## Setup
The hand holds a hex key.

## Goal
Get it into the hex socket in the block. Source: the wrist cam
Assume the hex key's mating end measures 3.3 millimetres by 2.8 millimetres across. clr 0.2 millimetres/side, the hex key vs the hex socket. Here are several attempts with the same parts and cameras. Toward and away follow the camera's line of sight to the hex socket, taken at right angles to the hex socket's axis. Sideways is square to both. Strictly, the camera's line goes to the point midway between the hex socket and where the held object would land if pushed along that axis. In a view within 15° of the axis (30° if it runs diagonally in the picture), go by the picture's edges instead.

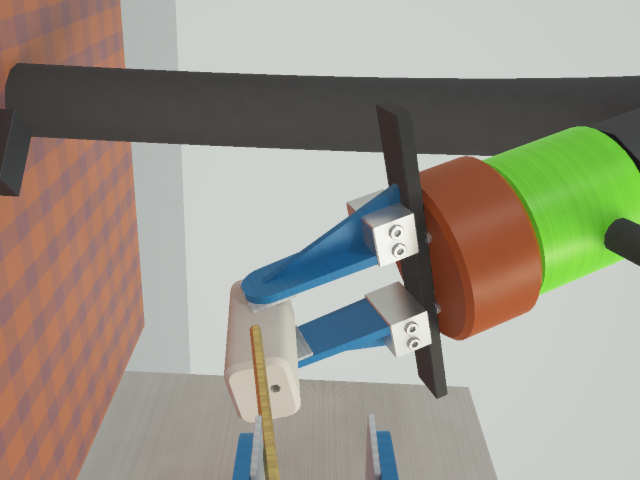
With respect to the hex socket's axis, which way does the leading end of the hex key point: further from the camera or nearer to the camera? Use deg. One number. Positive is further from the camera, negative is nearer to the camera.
-2
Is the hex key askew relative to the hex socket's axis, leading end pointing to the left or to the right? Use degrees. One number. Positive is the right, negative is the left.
-5

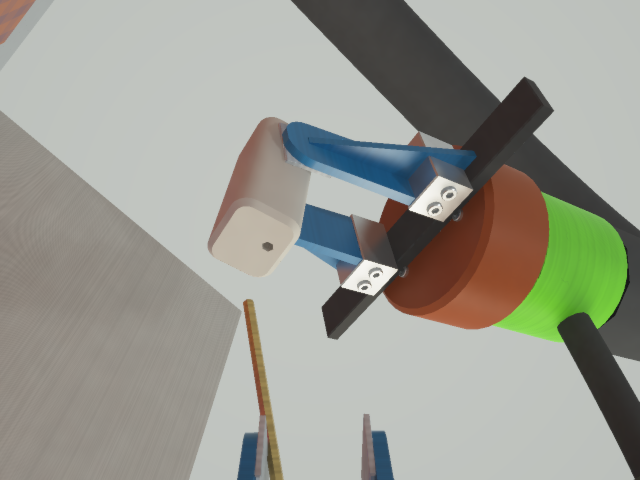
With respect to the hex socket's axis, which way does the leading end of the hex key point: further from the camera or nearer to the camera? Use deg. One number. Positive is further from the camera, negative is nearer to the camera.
-5
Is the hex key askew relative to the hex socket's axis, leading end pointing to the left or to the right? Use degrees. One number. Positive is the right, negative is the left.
-18

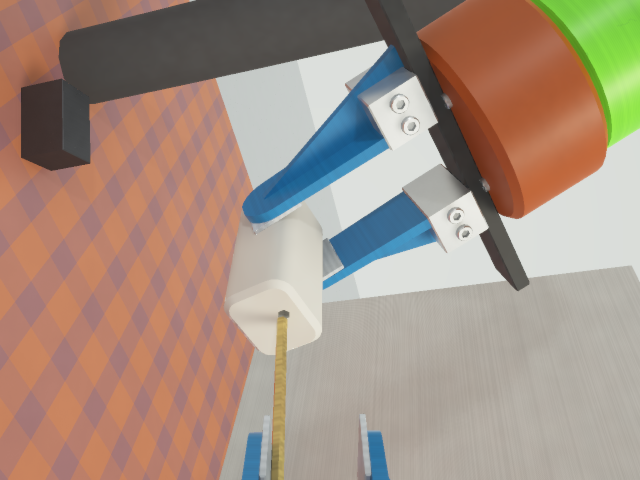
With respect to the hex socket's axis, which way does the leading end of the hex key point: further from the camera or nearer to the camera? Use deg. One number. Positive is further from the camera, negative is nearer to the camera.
+1
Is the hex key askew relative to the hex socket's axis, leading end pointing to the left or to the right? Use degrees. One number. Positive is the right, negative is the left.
-2

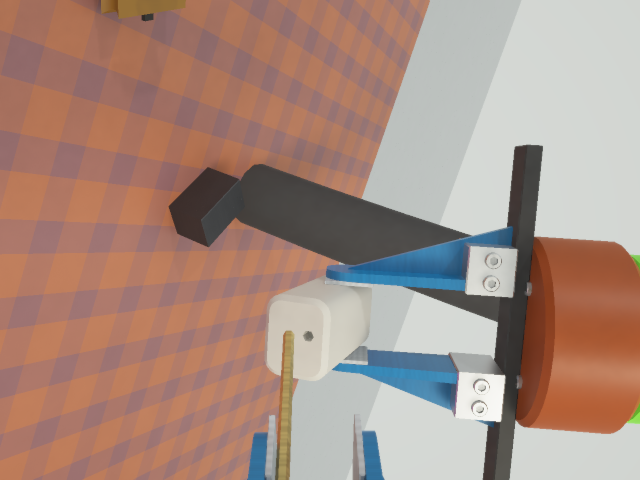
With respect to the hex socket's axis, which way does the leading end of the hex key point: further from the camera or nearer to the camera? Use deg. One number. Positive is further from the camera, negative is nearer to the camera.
+4
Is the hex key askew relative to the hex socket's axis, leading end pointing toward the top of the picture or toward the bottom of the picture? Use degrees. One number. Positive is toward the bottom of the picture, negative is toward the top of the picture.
-31

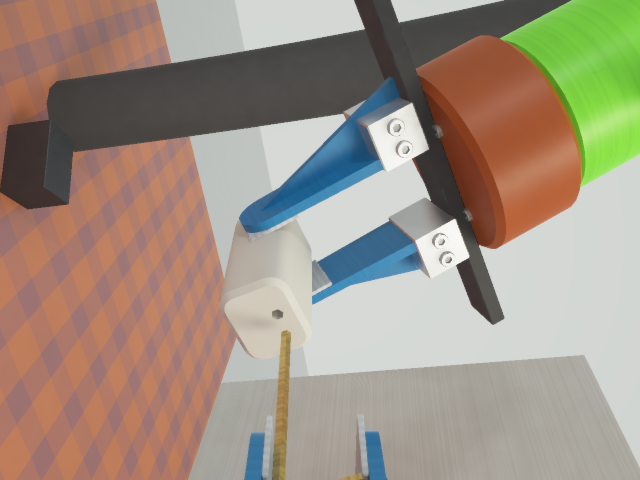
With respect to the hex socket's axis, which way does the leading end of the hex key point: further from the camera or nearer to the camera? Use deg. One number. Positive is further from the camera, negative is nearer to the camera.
0
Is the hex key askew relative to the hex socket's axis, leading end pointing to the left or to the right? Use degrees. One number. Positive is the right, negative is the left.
0
